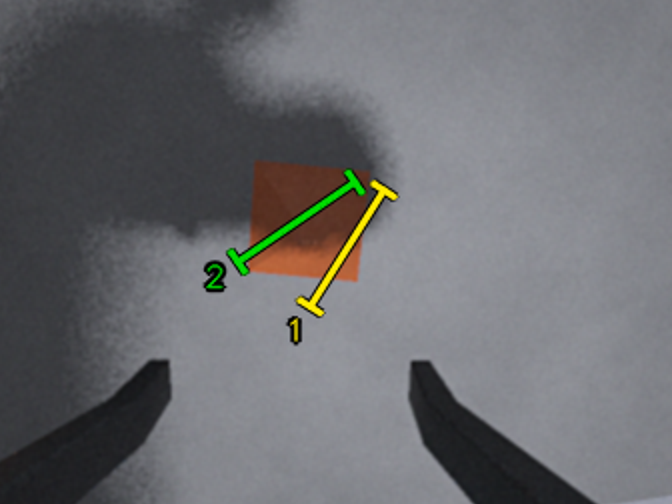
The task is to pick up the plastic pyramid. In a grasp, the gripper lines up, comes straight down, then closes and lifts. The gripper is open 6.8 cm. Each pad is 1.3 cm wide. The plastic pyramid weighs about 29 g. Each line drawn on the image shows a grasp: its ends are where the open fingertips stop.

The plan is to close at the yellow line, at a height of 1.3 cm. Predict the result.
It slips out of the fingers as they lift.
